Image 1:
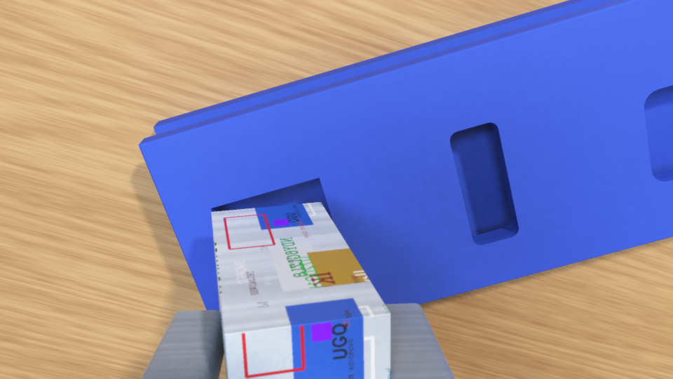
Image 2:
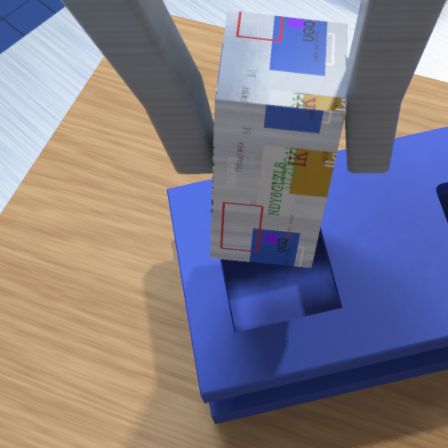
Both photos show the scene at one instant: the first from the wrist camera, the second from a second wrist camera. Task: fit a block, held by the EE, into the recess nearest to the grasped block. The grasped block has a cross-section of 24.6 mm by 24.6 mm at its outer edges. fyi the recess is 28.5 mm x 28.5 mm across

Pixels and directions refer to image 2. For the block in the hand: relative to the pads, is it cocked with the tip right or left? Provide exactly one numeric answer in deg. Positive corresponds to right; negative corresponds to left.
-10
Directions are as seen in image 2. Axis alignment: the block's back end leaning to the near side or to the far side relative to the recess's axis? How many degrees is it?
Far side, 1°
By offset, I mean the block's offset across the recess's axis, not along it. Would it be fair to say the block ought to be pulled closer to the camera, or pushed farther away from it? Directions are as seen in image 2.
pulled
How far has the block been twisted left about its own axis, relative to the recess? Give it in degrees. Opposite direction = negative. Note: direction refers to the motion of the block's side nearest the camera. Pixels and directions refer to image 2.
15
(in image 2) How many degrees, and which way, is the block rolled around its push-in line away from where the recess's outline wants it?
15° clockwise.
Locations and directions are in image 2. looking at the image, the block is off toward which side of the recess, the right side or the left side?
the left side
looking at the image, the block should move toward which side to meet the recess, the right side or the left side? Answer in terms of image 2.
the right side
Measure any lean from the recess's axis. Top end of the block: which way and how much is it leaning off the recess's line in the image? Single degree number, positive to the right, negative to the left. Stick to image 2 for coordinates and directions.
11°
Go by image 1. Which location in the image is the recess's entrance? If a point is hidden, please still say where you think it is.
(282, 242)
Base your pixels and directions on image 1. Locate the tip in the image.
(269, 257)
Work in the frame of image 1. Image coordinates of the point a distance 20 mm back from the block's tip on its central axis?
(281, 295)
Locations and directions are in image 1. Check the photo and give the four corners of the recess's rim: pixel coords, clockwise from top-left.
(210, 208), (319, 177), (350, 275), (247, 303)
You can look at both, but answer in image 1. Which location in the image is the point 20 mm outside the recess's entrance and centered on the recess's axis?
(278, 279)
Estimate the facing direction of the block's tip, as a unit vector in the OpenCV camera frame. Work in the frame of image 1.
[-0.21, -0.28, 0.94]
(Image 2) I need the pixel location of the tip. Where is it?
(264, 221)
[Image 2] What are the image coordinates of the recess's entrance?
(277, 272)
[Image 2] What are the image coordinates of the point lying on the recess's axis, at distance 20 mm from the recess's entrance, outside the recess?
(269, 234)
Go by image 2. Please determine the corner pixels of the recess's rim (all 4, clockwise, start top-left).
(216, 239), (317, 216), (342, 307), (234, 332)
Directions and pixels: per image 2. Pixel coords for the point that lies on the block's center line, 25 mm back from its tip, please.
(272, 158)
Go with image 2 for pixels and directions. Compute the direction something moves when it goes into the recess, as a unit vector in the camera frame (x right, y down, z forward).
[0.07, 0.50, 0.86]
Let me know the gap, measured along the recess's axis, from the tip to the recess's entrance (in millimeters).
18 mm
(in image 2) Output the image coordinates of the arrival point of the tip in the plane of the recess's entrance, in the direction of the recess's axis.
(271, 256)
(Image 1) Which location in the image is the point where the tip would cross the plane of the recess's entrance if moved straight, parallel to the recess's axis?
(273, 225)
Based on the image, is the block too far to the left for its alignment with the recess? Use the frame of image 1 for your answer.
Yes
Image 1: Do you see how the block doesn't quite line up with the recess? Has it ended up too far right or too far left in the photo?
It's ended up too far left.
